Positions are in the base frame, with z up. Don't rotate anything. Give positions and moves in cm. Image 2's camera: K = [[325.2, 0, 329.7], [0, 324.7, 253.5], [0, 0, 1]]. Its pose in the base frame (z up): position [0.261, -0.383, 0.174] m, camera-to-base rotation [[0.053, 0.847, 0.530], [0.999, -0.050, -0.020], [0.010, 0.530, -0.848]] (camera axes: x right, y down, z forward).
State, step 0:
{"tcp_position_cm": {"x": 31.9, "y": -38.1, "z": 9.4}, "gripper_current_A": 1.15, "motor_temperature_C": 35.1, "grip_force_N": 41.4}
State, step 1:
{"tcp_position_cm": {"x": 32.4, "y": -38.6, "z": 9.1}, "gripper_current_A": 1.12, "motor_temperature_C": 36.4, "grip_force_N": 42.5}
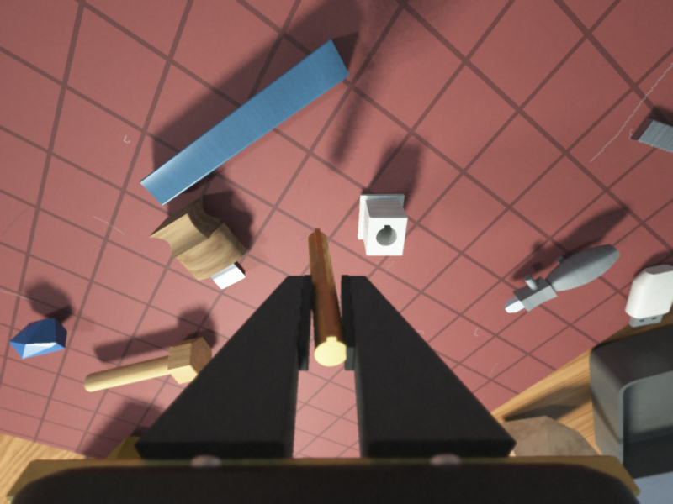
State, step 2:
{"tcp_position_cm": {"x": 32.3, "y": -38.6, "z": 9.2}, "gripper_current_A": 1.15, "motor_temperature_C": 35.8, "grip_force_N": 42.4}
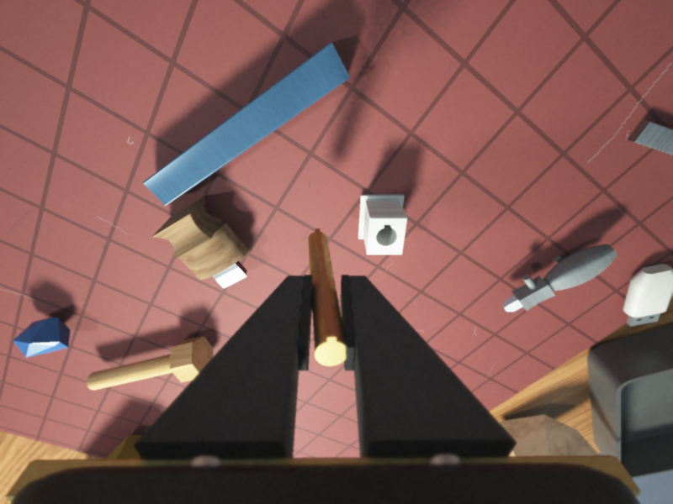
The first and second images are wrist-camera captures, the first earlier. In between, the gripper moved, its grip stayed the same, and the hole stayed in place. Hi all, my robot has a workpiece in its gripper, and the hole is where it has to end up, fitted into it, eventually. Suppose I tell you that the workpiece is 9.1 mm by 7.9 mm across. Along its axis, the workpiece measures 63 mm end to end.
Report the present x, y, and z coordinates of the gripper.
{"x": 32.3, "y": -38.6, "z": 9.2}
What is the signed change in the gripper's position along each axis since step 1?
{"x": -0.1, "y": 0.0, "z": 0.1}
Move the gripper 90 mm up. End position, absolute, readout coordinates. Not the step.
{"x": 32.3, "y": -38.6, "z": 18.2}
